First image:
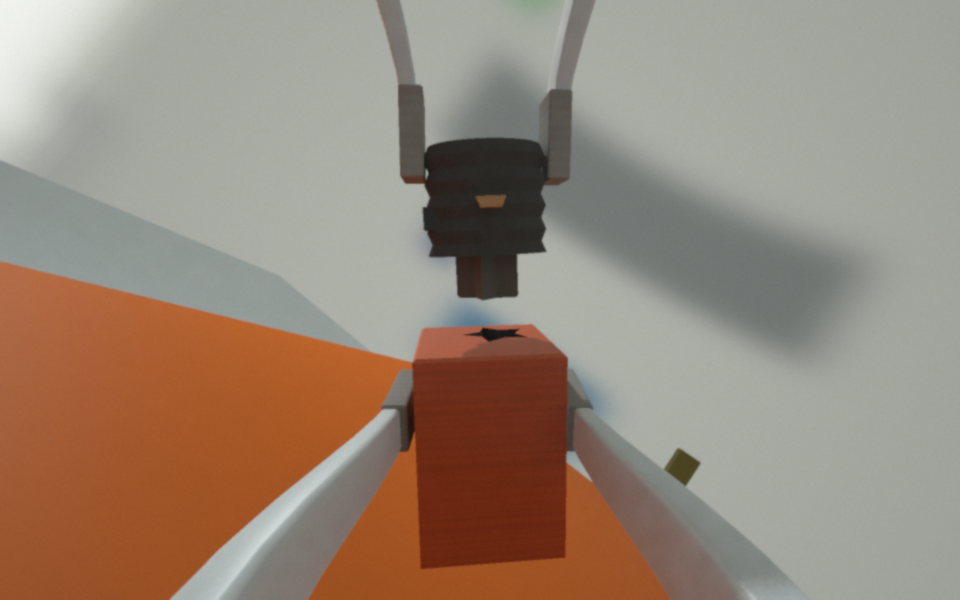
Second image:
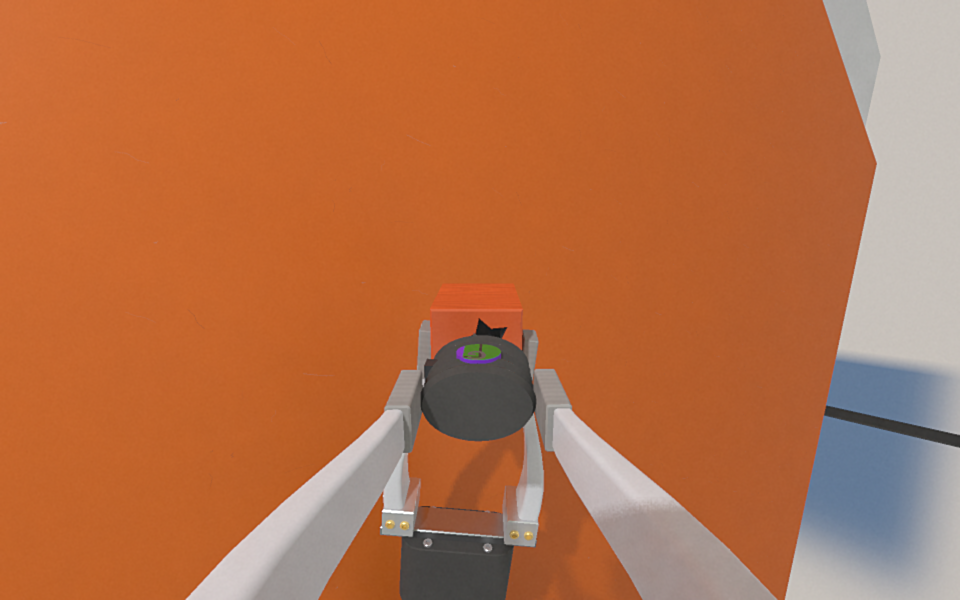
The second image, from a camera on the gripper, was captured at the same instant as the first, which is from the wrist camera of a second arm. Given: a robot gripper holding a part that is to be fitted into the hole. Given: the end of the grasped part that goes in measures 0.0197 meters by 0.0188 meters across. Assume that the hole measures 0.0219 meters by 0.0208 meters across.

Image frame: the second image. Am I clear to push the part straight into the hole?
No. Move the part 2.2 mm right and 1.4 mm toward the camera. Then slide it straight in.
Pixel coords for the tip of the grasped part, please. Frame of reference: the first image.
(489, 296)
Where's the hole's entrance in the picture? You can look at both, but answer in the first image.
(496, 333)
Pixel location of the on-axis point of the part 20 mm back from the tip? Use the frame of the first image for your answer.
(487, 233)
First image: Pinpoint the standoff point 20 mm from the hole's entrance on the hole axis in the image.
(495, 273)
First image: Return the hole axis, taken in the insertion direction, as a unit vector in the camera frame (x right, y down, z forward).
[0.02, 0.99, 0.14]
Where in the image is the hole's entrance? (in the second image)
(486, 341)
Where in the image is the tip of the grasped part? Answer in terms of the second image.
(481, 354)
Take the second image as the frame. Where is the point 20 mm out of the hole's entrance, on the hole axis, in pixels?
(486, 357)
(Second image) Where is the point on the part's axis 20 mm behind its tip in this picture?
(480, 373)
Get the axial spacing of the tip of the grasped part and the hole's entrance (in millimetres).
12.8 mm
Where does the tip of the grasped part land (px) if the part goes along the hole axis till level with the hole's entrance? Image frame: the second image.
(481, 344)
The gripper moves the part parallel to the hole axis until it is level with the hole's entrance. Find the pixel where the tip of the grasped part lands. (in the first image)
(490, 334)
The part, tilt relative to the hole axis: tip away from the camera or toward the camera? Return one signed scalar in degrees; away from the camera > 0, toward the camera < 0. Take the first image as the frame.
0
